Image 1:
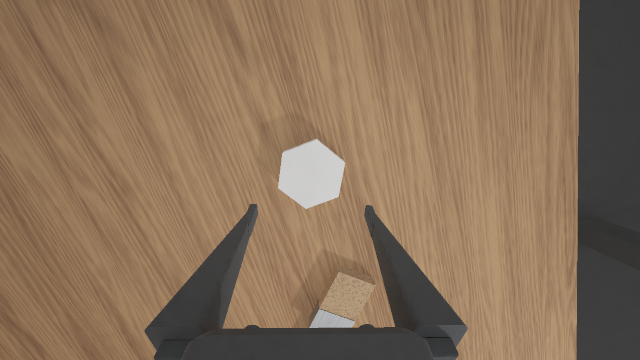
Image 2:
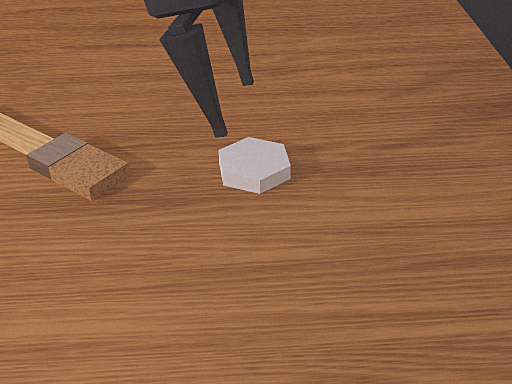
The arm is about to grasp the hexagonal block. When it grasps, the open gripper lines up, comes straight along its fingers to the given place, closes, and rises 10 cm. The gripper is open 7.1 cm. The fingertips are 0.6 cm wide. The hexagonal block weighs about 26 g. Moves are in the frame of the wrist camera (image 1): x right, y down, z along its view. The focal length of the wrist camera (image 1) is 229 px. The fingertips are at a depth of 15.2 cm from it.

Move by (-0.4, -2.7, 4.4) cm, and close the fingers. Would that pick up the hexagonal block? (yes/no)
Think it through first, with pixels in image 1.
Open fingertips: (267, 171) and (350, 172)
Their height above the table: 0.5 cm
Way in: clear.
The fingers overlap it by 0.8 cm from their tips.
Width at the pads: 5.2 cm
Once gripped, the pads press on it about 5° from head-on.
Weight: about 26 g
Center of mass: (311, 173)
The pads can hold that.
Answer: yes

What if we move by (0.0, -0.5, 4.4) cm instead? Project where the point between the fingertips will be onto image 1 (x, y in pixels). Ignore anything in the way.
(313, 197)

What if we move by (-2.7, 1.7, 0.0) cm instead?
(271, 234)

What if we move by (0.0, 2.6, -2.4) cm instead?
(310, 261)

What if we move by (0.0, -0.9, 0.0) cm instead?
(311, 196)

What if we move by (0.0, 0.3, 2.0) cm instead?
(312, 210)

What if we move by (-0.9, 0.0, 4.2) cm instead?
(302, 203)
